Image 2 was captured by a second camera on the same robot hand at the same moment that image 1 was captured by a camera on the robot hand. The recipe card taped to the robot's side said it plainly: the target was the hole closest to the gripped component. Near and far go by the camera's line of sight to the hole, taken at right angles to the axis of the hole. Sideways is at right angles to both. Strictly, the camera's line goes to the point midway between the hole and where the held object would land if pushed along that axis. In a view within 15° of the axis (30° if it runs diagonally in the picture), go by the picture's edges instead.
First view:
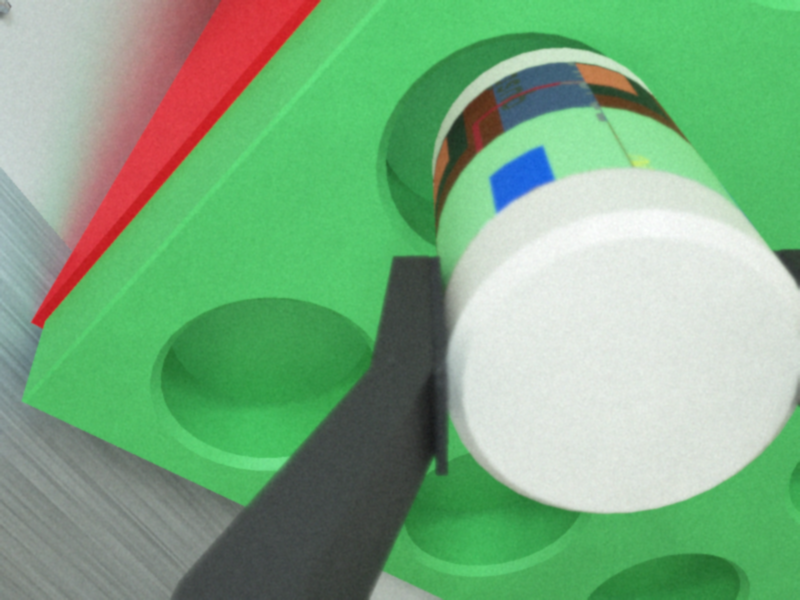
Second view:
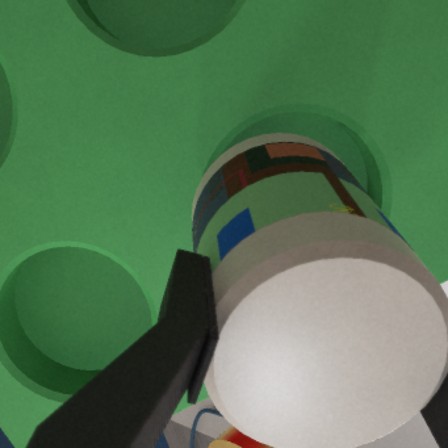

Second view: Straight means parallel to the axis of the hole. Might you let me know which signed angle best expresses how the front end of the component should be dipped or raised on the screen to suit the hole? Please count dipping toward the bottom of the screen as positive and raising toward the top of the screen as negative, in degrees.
+10°
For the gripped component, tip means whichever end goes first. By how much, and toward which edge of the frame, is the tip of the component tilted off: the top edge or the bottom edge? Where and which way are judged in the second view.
10° toward the top edge
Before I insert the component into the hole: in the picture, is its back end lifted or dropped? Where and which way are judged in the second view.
Dropped
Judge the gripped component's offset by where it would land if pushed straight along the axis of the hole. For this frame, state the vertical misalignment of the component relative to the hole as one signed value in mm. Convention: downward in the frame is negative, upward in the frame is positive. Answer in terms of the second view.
-1.4 mm
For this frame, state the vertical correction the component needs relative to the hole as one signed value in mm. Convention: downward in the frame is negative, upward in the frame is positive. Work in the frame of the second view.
+1.4 mm
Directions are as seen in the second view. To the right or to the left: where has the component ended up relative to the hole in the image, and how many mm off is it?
To the left, 5.9 mm
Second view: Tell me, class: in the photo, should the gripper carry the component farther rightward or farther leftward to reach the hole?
It should carry it farther rightward.
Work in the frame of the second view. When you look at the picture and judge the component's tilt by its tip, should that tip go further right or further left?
The tip should go further right.
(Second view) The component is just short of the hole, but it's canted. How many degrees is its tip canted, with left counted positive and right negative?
+4°
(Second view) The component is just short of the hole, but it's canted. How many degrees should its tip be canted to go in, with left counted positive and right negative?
-4°
